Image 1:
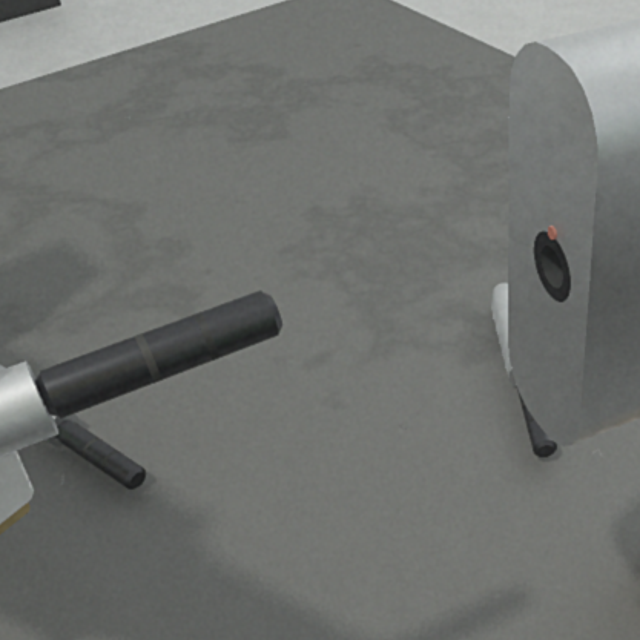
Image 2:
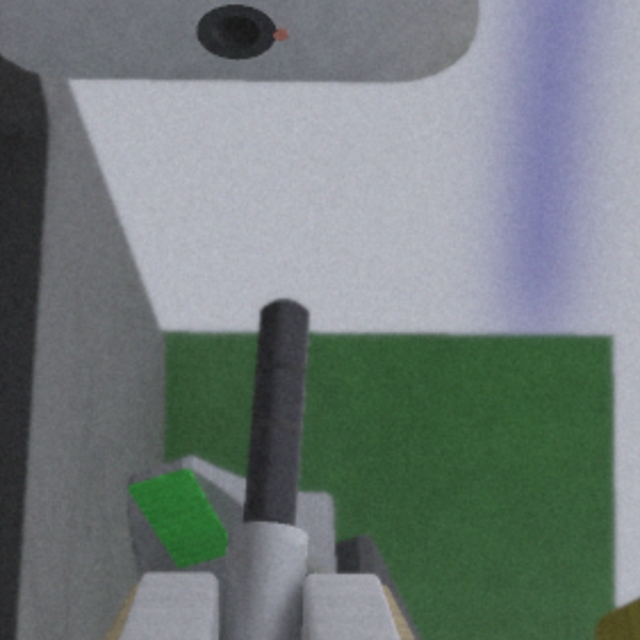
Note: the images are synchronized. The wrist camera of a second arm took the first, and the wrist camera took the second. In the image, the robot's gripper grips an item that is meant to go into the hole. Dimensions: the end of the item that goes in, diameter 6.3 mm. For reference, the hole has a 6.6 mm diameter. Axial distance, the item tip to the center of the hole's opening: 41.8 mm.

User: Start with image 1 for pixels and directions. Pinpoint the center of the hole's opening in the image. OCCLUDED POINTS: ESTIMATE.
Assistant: (552, 266)

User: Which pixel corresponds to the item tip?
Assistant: (275, 310)

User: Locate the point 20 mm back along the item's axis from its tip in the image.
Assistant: (124, 367)

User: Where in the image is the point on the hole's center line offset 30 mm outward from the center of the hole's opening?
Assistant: (365, 325)

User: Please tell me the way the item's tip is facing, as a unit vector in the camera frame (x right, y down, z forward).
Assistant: [0.86, -0.38, 0.33]

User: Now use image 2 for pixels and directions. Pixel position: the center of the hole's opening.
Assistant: (236, 32)

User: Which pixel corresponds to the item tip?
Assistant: (285, 306)

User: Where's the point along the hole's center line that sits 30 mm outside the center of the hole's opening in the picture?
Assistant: (233, 225)

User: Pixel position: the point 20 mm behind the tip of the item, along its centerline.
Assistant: (274, 455)

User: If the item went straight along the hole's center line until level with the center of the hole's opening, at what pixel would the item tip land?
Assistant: (285, 31)

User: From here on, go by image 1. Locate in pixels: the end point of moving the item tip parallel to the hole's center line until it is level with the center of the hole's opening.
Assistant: (552, 227)

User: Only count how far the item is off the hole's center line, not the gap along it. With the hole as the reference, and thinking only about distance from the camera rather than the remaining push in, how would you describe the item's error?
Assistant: Closer to the camera than the target

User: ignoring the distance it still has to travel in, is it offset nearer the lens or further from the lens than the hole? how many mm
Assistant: nearer the lens, 3.9 mm

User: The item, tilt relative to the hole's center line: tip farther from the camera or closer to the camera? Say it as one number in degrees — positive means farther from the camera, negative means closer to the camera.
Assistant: -1

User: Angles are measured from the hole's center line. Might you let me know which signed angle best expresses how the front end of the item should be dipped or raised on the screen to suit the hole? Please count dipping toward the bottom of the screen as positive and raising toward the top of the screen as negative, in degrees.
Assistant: +4°

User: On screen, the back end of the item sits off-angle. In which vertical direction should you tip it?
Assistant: Up

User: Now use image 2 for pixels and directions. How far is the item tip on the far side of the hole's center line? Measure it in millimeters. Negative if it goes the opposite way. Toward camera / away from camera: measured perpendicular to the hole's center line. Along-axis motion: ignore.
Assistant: -0.3

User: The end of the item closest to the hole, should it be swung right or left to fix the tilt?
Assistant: It should be swung left.
